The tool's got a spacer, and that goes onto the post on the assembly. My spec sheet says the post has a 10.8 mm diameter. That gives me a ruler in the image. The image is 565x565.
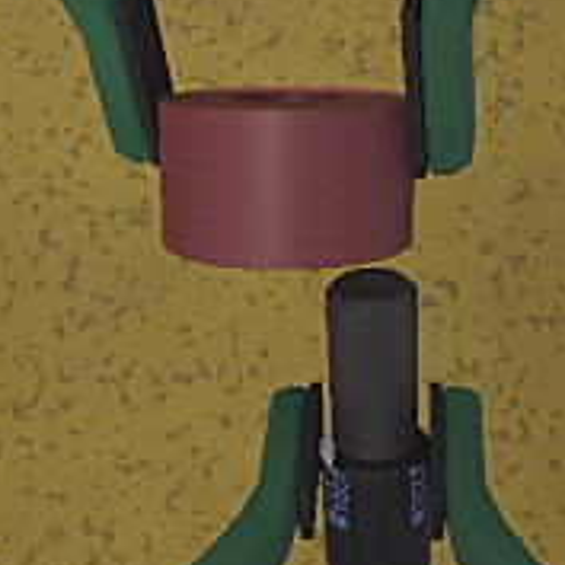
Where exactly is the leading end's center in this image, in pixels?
(287, 240)
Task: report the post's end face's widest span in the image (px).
77
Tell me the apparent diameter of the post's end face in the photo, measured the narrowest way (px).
34
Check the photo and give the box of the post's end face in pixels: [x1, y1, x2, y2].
[332, 267, 409, 301]
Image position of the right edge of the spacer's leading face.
(412, 240)
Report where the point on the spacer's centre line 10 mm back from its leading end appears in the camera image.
(287, 152)
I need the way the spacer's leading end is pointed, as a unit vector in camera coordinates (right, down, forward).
[-0.02, 0.95, 0.32]
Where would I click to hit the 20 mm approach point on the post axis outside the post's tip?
(367, 117)
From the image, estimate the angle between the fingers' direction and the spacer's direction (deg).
31
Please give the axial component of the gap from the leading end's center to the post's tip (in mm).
6
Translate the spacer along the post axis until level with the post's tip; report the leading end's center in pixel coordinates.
(290, 287)
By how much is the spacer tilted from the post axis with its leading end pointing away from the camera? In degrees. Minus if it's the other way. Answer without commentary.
-11
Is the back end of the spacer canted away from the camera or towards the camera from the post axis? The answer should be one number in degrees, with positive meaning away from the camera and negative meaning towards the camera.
11
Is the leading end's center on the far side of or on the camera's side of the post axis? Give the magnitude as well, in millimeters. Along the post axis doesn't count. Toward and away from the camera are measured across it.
0 mm
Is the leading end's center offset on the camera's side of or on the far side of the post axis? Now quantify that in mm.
0 mm
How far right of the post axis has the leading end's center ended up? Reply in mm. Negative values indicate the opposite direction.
-9
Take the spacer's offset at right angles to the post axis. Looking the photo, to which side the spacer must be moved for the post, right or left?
Right
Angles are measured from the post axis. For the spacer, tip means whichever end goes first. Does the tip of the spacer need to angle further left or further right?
Further right
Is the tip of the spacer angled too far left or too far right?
Too far left
